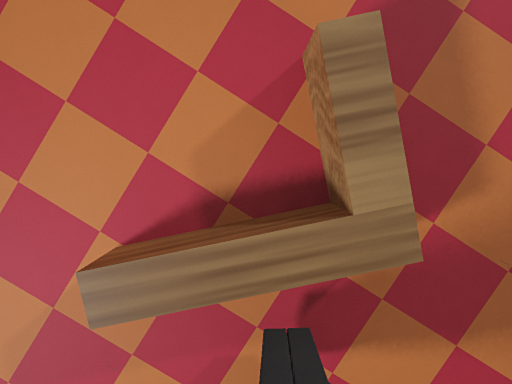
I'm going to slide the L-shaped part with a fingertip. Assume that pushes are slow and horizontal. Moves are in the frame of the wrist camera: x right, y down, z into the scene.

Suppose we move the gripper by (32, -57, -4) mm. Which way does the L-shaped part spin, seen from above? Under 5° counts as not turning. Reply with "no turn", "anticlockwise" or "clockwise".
anticlockwise

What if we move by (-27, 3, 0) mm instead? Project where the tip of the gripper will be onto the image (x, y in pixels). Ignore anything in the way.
(207, 362)

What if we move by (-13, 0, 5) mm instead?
(248, 346)
